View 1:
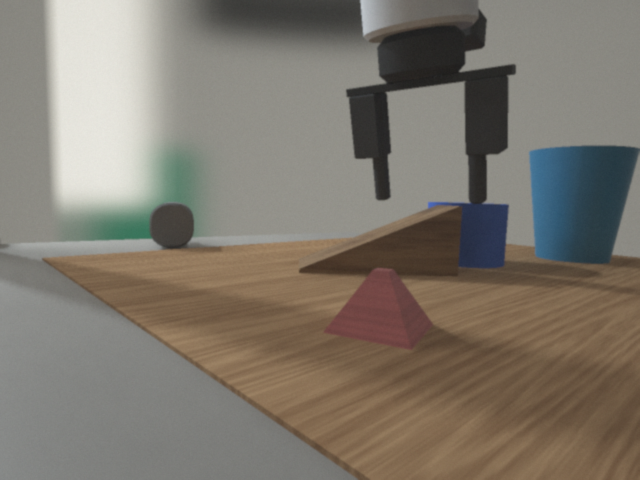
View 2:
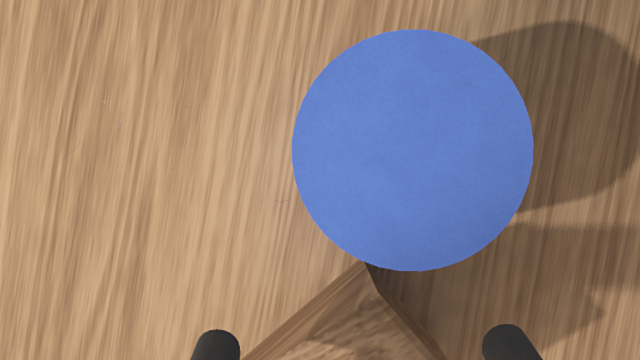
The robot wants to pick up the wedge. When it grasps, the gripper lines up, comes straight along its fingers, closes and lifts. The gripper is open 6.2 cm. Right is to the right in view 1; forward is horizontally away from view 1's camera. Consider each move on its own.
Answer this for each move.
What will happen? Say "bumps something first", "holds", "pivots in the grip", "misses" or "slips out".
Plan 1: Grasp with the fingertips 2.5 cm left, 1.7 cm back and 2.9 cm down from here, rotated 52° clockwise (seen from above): holds
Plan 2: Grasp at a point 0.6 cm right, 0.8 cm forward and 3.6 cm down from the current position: slips out
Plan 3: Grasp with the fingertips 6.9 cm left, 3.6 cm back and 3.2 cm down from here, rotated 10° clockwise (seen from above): misses
